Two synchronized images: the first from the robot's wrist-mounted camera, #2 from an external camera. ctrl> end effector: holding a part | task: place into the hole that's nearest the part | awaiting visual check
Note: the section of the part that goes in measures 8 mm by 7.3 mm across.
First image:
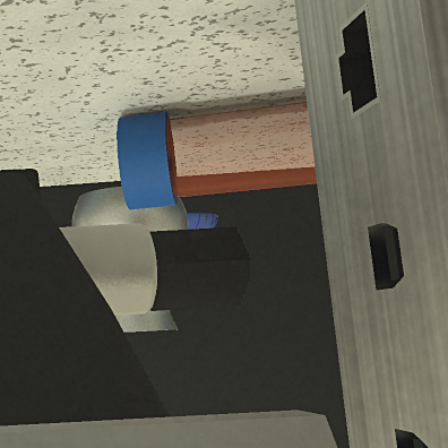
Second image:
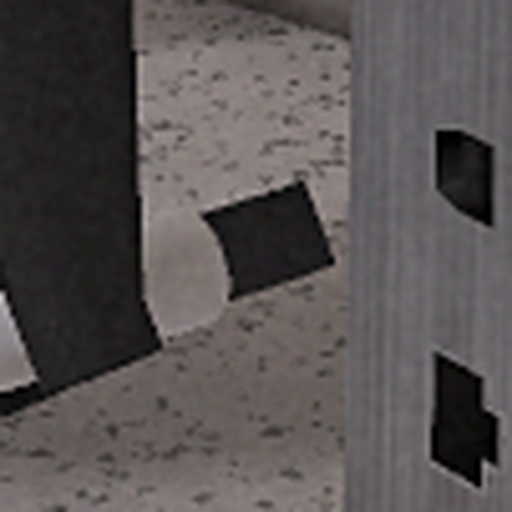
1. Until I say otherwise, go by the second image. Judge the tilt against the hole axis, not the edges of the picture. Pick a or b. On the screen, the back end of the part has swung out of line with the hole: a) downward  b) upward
b
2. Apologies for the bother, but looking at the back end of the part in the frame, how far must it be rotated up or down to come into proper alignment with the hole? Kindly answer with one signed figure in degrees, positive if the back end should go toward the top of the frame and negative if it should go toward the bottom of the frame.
-3°
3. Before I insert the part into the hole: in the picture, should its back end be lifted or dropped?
Dropped
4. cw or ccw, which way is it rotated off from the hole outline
ccw
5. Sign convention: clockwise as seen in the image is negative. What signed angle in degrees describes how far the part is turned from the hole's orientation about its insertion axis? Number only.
36
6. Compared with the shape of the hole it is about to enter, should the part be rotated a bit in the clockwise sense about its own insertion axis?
Yes
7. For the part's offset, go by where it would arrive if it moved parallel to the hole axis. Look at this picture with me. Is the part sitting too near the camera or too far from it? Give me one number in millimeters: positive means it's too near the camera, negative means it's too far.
-0.7 mm
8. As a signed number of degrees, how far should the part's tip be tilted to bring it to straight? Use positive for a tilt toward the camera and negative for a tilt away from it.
-2°
